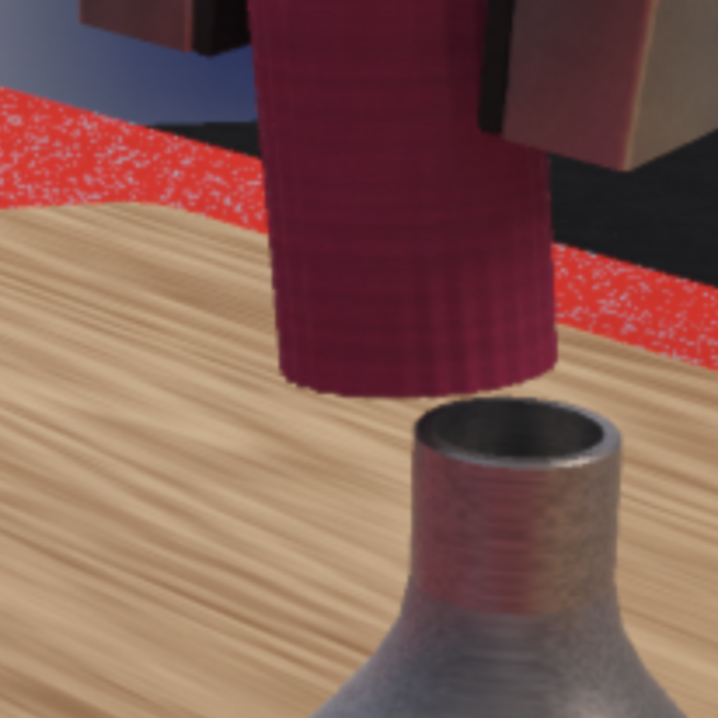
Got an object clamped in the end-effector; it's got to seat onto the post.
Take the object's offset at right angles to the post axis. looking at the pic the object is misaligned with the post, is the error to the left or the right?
to the left
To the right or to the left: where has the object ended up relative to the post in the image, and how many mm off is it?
To the left, 6.9 mm
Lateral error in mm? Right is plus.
-6.9 mm
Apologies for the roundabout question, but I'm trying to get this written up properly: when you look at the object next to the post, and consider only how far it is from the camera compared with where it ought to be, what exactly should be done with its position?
Move it closer to the camera
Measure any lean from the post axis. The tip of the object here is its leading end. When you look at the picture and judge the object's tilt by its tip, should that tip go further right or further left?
The tip should go further left.
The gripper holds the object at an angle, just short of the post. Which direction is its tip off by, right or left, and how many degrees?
Right, 5 degrees
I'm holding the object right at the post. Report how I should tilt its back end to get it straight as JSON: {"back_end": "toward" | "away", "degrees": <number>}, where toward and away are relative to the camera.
{"back_end": "toward", "degrees": 4}
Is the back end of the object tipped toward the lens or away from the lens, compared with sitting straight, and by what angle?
Away from the lens, 4°
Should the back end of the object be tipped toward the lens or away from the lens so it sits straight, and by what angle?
Toward the lens, 4°
